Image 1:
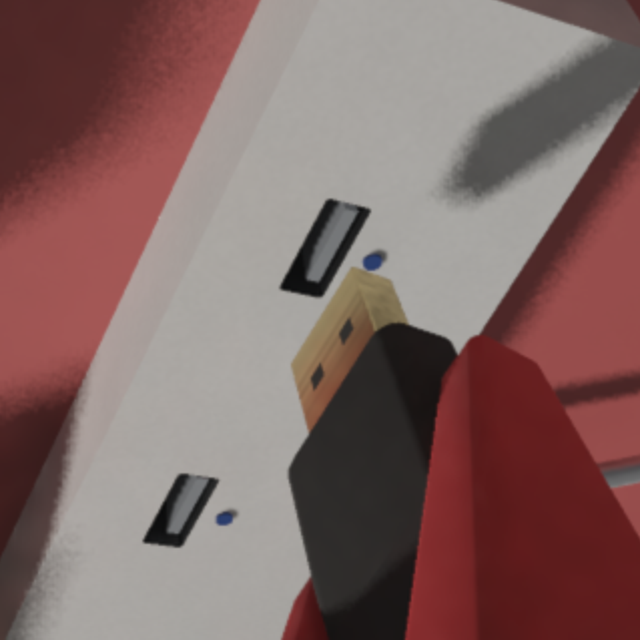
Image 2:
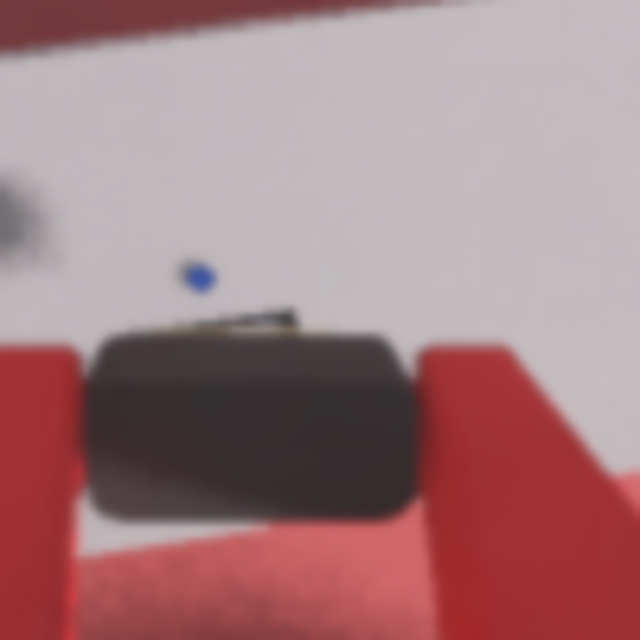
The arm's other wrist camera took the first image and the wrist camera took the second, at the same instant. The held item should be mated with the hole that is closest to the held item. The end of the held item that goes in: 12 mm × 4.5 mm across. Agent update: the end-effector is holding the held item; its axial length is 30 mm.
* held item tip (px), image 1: (340, 321)
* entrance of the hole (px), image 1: (324, 249)
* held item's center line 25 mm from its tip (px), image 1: (407, 523)
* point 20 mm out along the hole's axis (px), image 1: (355, 408)
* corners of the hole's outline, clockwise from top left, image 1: (327, 197), (372, 209), (322, 299), (277, 289)
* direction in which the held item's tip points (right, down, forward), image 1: [-0.24, -0.42, 0.88]
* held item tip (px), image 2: (242, 364)
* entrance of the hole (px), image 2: (210, 356)
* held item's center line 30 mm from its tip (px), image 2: (252, 452)
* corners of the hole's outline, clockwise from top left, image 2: (114, 333), (297, 307), (306, 379), (123, 405)
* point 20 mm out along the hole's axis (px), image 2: (263, 402)
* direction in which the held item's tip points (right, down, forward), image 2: [0.00, -0.18, 0.98]
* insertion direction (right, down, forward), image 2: [-0.15, -0.17, 0.97]
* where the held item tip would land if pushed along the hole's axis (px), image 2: (219, 345)
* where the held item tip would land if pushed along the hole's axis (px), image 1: (327, 256)
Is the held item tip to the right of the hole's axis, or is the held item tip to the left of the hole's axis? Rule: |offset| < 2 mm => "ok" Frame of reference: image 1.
ok
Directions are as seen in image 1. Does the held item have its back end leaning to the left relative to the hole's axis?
no
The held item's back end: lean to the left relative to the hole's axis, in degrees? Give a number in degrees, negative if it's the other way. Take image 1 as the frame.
-5
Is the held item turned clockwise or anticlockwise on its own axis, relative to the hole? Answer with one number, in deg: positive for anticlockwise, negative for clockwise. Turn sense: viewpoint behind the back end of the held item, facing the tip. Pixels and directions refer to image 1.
-7
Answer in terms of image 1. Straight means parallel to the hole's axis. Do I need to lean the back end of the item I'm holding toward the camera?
No.
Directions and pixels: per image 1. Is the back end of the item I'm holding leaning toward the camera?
Yes.
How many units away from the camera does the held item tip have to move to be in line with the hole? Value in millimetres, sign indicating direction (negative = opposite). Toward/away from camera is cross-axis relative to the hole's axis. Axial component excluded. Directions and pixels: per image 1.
-1
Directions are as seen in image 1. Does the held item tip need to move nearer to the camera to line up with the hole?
yes
